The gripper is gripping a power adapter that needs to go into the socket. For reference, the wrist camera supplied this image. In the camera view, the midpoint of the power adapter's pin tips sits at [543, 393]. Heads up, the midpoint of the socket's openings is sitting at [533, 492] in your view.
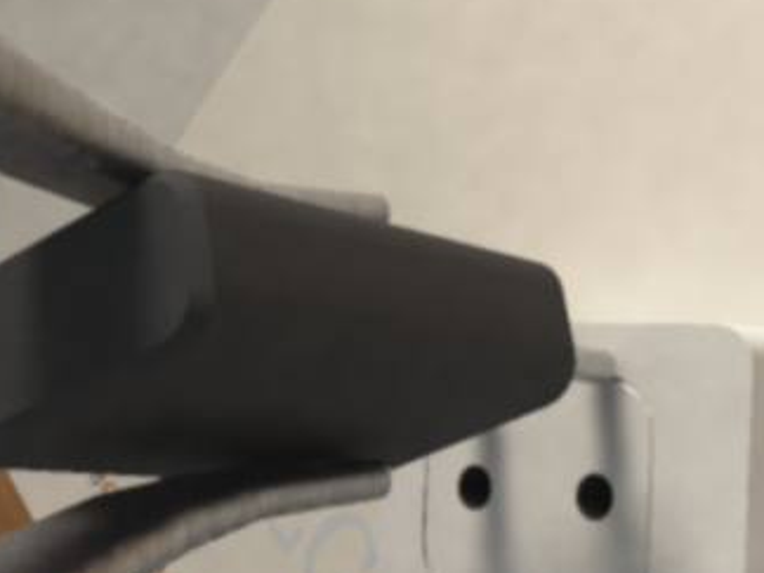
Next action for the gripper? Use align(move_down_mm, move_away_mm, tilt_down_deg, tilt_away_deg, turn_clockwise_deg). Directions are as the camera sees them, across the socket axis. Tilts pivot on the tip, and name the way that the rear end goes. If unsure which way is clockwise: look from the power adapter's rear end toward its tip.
align(12.0, 2.2, 5, 1, 20)
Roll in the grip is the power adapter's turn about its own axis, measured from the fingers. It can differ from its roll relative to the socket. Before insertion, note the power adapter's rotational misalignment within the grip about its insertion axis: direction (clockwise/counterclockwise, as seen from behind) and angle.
Counterclockwise, 20°
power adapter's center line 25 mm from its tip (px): [384, 369]
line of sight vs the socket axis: 42°
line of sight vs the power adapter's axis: 42°
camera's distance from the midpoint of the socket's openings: 19.1 cm
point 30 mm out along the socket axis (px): [332, 504]
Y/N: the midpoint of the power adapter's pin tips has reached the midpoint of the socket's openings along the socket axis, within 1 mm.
yes
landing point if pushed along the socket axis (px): [546, 393]
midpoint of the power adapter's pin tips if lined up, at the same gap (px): [529, 492]
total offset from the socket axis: 12.2 mm
